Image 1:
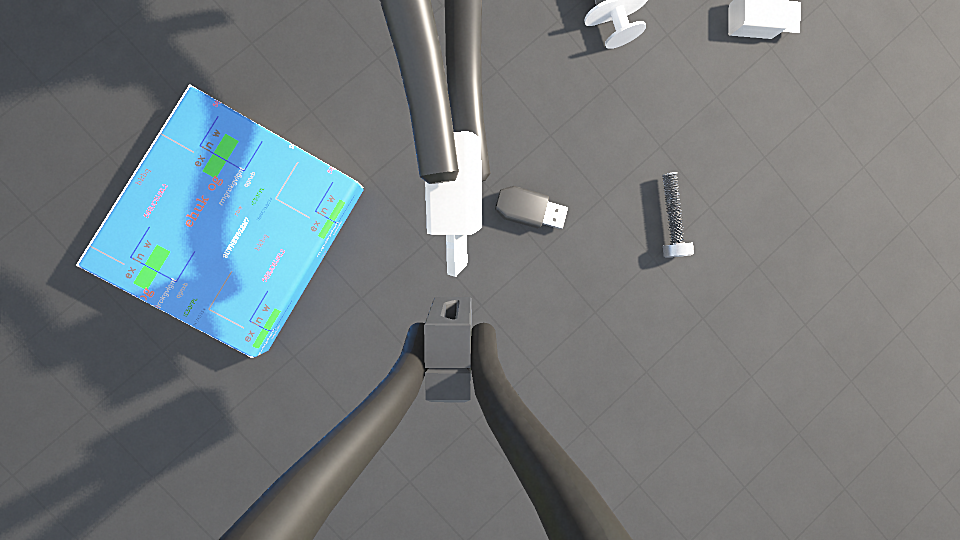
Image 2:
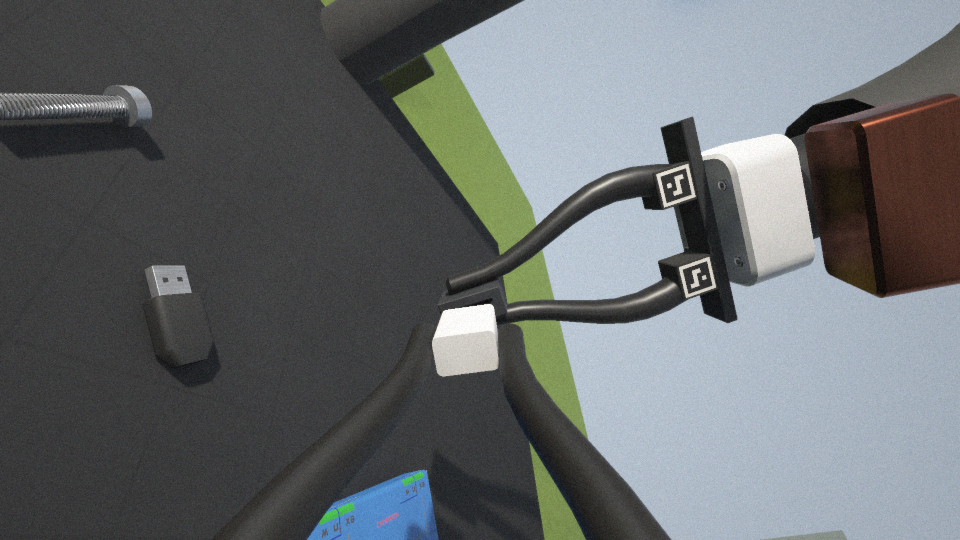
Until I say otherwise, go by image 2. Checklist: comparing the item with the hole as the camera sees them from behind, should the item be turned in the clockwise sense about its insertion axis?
No
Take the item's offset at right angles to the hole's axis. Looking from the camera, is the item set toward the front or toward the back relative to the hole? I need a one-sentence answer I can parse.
It is set toward the front.
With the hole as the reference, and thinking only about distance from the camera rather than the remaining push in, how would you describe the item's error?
Closer to the camera than the target
